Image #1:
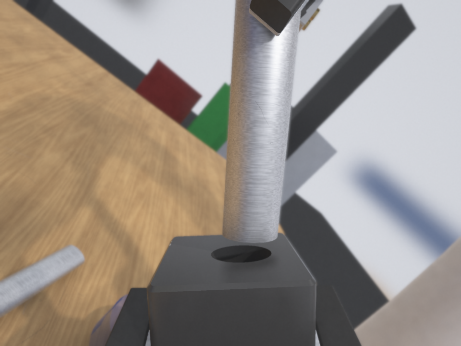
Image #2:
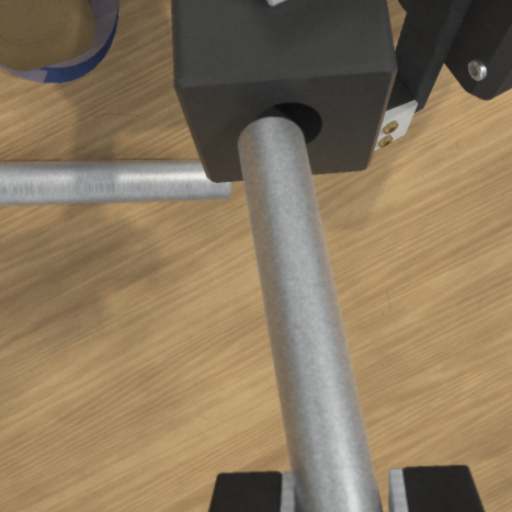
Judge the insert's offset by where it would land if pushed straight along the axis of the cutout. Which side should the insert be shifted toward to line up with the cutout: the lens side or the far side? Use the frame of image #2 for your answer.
the far side

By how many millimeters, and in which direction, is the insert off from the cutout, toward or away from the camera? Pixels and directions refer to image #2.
3.1 mm toward the camera

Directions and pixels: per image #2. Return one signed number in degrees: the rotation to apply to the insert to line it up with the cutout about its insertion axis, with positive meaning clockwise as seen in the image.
4

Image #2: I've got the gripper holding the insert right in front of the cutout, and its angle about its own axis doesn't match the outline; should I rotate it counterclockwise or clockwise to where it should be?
Rotate it 4° clockwise.

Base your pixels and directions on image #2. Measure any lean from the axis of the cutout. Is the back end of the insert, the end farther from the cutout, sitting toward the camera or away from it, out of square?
Toward the camera

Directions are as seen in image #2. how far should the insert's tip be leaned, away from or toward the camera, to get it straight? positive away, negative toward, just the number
-5°

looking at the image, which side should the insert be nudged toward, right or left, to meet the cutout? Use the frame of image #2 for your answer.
right

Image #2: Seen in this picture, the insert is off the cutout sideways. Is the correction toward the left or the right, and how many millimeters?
Toward the right, 3.2 mm

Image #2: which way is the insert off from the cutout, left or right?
left

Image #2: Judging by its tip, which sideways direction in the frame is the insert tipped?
Left

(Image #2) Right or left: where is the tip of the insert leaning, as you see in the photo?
left

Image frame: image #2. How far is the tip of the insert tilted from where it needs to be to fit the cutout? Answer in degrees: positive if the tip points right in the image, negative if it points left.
-5°
